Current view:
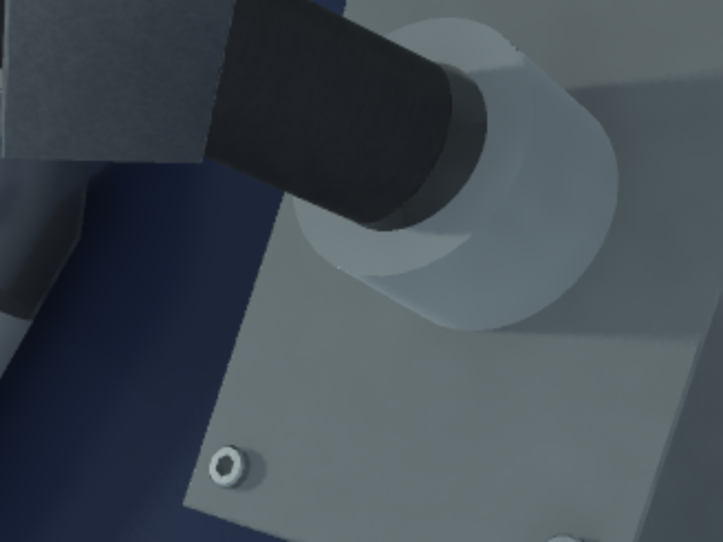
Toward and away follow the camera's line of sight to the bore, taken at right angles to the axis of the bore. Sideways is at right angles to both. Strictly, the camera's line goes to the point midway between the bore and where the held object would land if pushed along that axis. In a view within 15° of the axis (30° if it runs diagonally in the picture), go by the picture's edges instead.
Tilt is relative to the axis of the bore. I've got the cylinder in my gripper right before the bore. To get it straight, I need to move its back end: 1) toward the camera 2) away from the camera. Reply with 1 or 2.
1
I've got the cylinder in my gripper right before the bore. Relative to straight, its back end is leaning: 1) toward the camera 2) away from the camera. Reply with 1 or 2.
2
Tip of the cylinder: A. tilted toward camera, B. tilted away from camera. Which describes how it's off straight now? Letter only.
A
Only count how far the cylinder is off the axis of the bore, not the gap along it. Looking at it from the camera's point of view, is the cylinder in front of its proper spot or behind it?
front
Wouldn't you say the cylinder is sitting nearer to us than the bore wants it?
Yes
